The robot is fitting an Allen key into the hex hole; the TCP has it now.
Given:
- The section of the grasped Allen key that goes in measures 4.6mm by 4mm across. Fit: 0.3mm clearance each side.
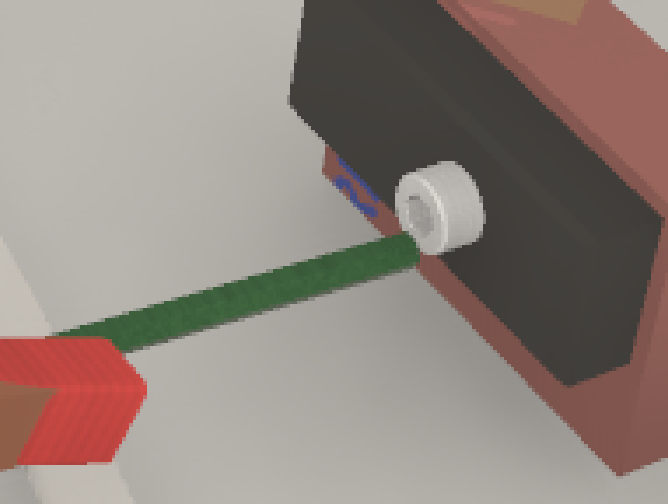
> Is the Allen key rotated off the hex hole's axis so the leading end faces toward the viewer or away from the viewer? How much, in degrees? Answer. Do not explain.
2° toward
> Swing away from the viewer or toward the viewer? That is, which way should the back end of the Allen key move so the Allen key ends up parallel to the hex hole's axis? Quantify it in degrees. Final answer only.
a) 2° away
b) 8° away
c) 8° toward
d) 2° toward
d
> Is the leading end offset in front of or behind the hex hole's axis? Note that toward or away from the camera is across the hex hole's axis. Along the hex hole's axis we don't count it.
Behind
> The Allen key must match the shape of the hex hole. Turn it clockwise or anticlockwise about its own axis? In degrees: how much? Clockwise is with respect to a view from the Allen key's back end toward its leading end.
Hard to tell from this view: somewhere between 31° clockwise and 8° anticlockwise. I'd look again from closer, or from another side.
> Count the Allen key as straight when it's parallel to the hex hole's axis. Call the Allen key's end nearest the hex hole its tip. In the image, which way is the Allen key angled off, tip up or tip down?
Tip down
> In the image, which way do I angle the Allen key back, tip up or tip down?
Tip up
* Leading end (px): (411,249)
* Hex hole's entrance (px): (418,215)
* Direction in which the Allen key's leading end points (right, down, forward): [0.88, -0.22, 0.43]
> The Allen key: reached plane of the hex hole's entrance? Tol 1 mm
Yes
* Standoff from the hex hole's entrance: 0.2 mm
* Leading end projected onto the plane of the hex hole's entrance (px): (412,248)
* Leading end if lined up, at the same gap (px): (417,216)
